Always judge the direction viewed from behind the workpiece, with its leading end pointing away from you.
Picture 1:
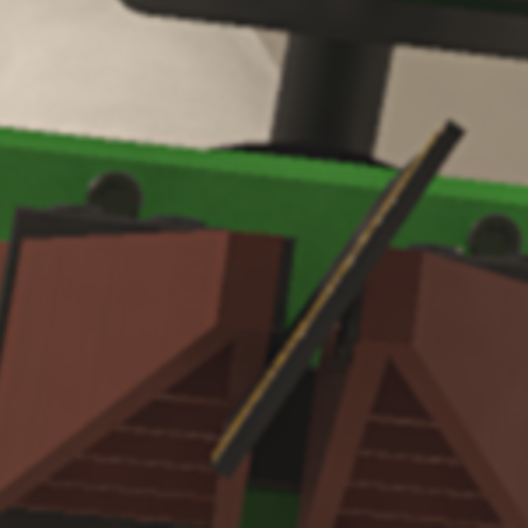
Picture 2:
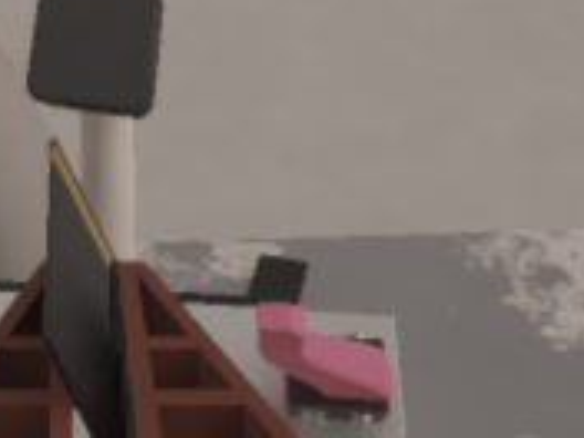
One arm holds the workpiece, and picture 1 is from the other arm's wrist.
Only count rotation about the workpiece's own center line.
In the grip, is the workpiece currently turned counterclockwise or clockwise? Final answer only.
counterclockwise
